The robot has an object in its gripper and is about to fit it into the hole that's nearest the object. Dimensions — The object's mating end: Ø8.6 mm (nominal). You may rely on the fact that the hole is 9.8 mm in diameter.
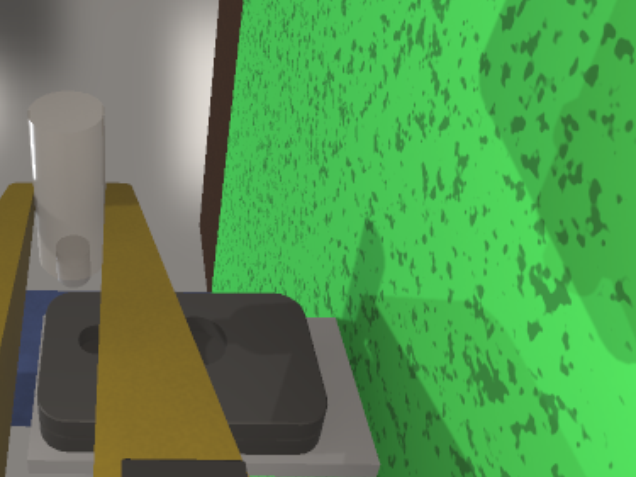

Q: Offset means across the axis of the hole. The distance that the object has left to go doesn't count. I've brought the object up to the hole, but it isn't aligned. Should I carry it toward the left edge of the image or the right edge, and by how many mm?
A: The right edge, 5.2 mm
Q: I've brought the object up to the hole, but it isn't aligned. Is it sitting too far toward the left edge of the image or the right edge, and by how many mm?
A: The left edge, 5.2 mm
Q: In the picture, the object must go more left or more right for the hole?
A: More right
